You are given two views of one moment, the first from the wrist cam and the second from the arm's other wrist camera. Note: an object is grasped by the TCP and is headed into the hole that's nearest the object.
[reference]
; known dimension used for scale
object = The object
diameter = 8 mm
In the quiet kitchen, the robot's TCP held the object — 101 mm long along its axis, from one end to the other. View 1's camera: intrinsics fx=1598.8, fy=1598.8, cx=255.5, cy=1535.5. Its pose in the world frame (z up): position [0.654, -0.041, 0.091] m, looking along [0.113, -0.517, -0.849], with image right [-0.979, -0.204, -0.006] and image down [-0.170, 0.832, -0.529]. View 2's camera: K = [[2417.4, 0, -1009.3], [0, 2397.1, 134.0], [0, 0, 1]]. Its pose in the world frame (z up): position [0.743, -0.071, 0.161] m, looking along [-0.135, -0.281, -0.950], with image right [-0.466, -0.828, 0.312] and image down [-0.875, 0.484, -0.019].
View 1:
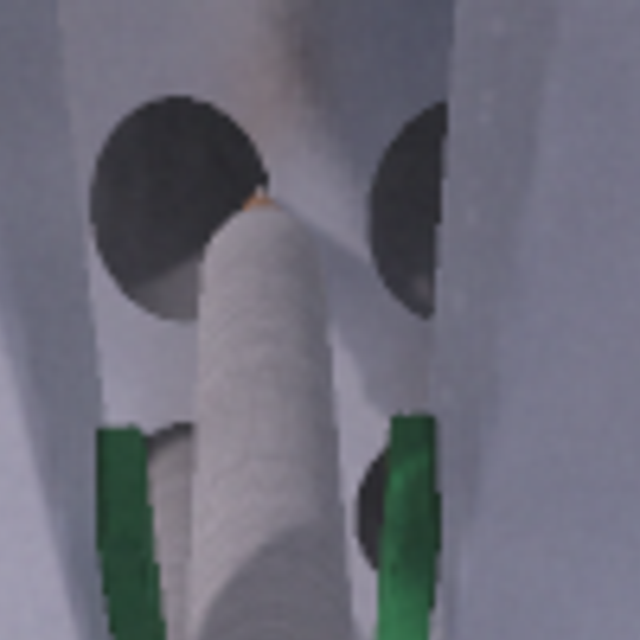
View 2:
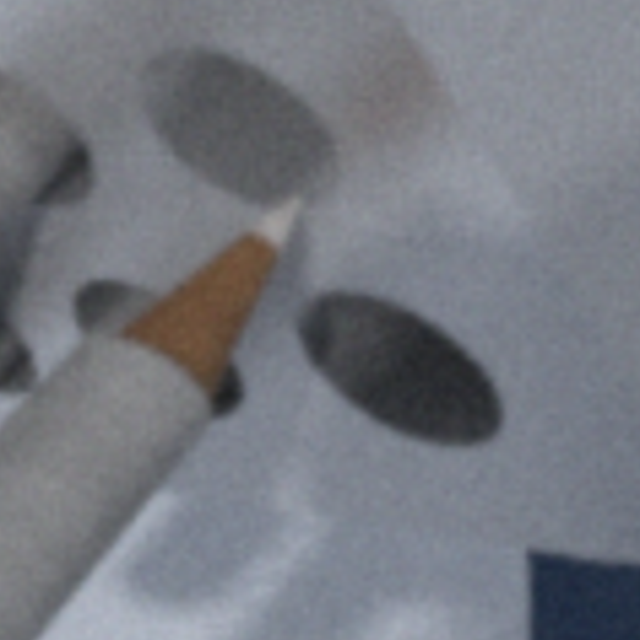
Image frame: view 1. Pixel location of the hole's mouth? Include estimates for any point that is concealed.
[181, 214]
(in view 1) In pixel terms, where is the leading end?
[260, 195]
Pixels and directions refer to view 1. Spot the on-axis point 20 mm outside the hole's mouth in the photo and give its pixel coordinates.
[165, 344]
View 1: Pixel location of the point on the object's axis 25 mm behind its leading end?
[264, 338]
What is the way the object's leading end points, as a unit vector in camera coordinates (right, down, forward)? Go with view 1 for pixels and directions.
[-0.01, -0.82, 0.57]
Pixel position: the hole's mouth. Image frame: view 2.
[236, 129]
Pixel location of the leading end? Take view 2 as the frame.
[297, 201]
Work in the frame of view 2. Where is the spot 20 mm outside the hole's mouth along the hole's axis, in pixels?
[31, 343]
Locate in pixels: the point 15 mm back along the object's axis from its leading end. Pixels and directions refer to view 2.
[160, 369]
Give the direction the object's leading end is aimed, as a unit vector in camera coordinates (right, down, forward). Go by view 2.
[0.70, -0.66, 0.29]
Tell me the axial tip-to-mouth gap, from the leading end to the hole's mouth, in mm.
0.2
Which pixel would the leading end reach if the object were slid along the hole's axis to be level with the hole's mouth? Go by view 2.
[298, 200]
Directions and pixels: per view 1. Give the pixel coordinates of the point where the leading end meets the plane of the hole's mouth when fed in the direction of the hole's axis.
[261, 194]
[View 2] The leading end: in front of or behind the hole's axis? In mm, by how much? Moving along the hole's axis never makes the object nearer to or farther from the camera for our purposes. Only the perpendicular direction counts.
2.1 mm behind
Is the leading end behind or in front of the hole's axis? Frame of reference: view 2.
behind
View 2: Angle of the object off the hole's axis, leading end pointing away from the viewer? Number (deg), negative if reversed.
+1
